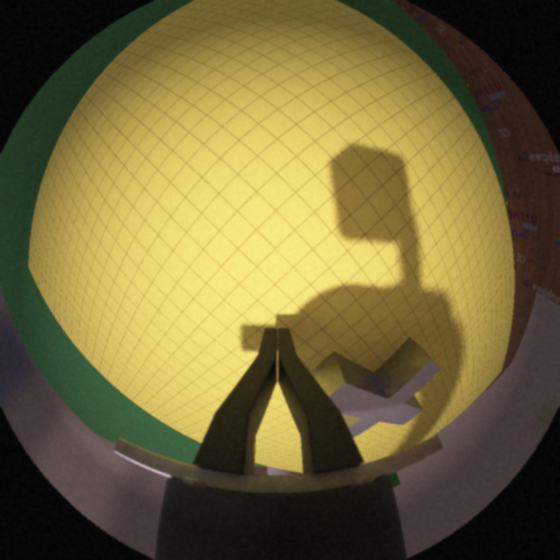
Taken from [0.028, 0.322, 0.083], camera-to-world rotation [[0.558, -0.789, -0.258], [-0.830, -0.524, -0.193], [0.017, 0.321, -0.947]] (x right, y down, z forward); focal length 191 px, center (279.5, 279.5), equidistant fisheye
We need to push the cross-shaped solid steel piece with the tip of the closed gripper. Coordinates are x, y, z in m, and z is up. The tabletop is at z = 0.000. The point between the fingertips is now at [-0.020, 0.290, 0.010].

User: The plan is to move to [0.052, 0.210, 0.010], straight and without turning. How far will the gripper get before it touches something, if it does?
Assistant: All the way
